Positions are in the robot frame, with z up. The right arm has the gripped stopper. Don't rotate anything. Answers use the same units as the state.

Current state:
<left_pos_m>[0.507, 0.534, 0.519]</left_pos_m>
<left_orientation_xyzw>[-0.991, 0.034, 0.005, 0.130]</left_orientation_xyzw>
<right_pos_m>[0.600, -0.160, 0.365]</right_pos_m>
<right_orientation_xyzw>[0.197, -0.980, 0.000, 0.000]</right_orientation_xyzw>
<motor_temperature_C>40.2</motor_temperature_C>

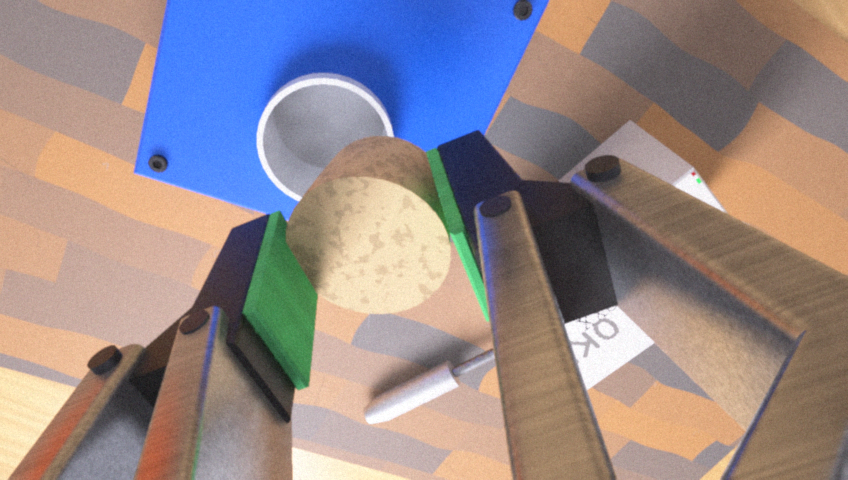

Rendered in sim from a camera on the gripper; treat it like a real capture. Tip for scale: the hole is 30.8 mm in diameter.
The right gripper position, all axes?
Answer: [0.600, -0.160, 0.365]
